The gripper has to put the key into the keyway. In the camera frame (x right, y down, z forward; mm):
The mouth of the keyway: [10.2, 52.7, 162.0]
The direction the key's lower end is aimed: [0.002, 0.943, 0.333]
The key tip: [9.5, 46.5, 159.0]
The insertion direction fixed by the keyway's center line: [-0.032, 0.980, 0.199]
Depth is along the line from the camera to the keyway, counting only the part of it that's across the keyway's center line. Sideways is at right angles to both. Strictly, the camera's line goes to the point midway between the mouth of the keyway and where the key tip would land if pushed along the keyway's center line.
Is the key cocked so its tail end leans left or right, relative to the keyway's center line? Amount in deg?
1° left
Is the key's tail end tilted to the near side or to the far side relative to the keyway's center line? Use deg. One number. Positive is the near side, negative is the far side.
8
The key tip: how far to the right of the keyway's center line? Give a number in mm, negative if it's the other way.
-1
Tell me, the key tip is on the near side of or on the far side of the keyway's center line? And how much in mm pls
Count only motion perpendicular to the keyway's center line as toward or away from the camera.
2 mm to the near side
